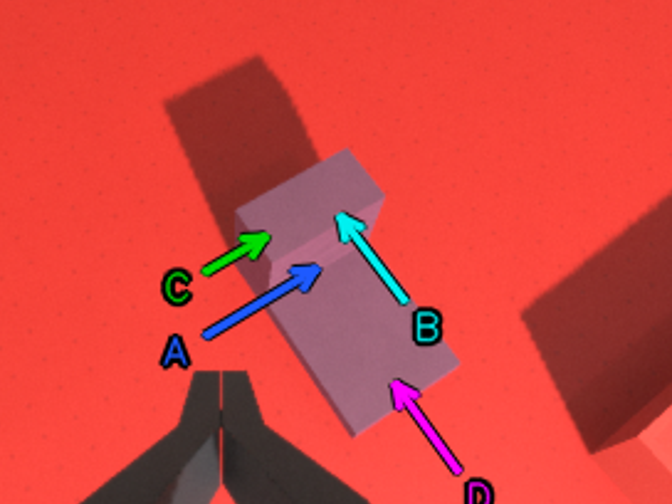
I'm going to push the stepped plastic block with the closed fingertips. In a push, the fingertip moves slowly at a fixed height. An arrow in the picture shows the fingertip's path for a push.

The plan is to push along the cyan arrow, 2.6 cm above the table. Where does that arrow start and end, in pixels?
From [404, 300] to [341, 217]

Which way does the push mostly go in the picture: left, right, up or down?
up

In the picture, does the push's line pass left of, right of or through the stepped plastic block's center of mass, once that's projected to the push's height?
Right of it

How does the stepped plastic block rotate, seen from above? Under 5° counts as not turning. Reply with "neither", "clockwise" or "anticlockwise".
anticlockwise
